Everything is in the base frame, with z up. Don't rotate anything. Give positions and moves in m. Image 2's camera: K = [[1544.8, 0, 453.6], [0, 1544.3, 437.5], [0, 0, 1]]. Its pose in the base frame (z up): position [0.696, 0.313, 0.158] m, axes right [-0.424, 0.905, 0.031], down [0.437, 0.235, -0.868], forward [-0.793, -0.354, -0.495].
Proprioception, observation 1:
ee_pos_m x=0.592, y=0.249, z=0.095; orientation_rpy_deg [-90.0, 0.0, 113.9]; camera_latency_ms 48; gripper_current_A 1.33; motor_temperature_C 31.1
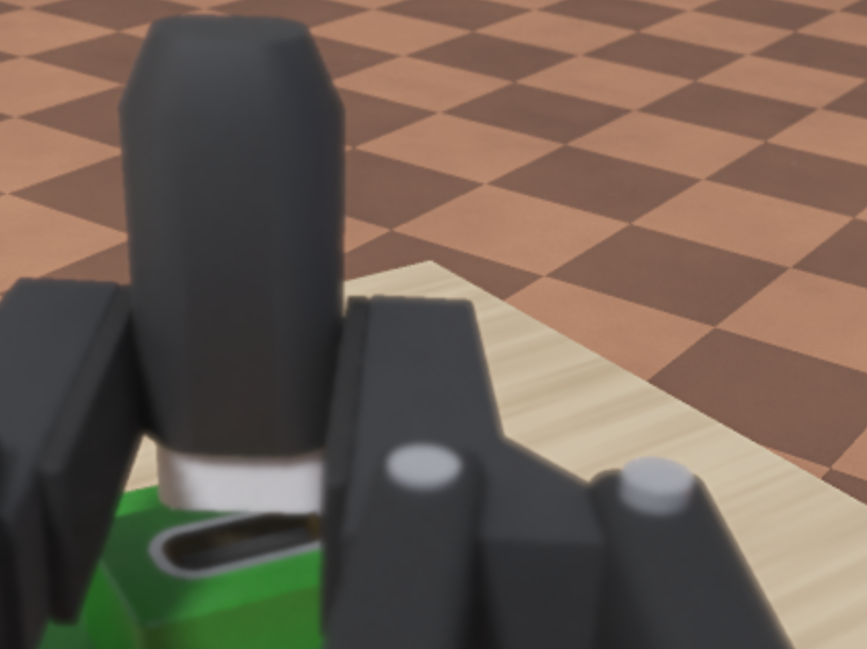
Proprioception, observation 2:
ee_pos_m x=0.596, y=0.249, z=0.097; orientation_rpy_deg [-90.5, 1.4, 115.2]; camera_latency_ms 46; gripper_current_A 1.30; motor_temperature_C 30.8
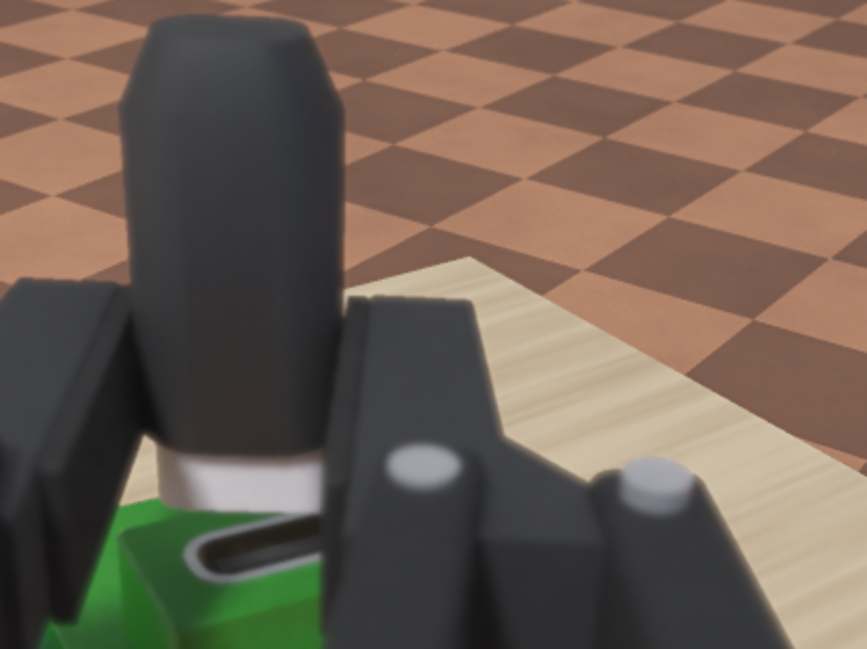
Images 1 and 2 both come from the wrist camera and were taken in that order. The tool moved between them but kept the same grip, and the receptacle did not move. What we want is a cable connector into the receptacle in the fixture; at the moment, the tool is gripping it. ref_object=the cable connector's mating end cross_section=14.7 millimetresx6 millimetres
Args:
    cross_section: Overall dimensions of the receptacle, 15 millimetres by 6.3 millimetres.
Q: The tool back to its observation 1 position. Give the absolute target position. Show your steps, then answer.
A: Now at x=0.596, y=0.249, z=0.097
Move by x=-0.004, y=0.000, z=-0.002
x: 0.596 - 0.004 = 0.592
y: 0.249 + 0.000 = 0.249
z: 0.097 - 0.002 = 0.095
Answer: x=0.592, y=0.249, z=0.095

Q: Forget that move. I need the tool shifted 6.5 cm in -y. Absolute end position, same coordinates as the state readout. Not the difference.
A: x=0.596, y=0.184, z=0.097
